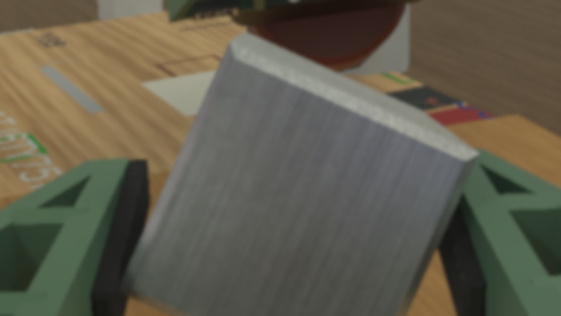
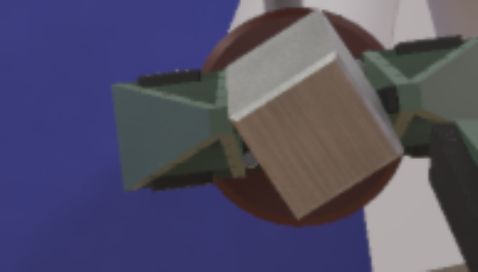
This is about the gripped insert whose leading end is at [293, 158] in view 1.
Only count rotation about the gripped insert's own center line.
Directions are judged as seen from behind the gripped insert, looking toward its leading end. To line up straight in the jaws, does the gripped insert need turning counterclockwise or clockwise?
counterclockwise

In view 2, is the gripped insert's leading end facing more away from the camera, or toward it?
toward

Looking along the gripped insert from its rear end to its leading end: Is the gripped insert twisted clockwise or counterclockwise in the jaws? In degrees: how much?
clockwise, 25.7°

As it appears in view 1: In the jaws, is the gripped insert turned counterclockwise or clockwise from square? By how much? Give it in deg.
clockwise, 25.7°

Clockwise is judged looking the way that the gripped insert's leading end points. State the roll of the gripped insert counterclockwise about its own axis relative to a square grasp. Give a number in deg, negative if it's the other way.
-25.7
